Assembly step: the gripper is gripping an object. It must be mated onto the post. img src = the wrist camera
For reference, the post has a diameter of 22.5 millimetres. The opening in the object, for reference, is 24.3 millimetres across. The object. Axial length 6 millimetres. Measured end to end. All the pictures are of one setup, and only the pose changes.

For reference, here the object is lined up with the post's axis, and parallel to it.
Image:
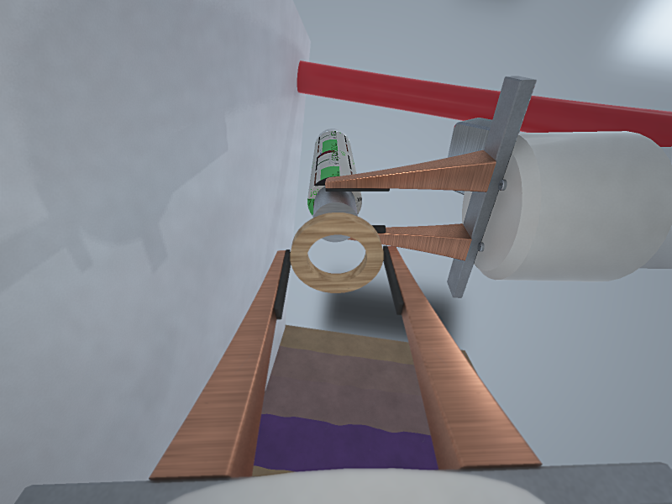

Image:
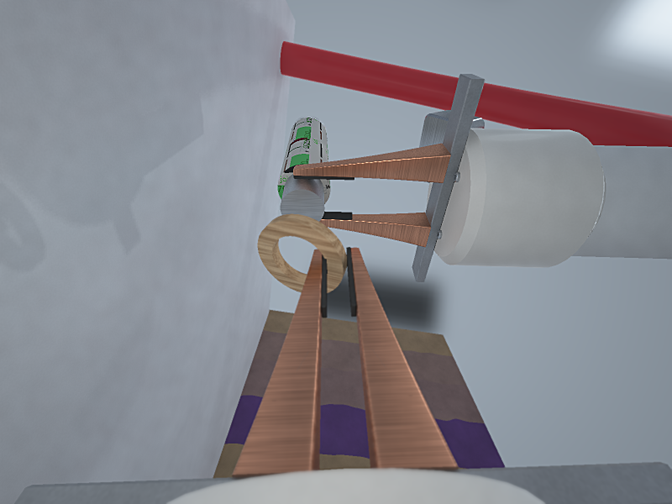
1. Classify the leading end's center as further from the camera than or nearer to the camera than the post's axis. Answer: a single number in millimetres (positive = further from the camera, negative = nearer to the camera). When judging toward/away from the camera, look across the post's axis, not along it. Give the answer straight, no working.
0.6
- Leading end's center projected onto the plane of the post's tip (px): (307, 210)
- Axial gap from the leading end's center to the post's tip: 33.8 mm
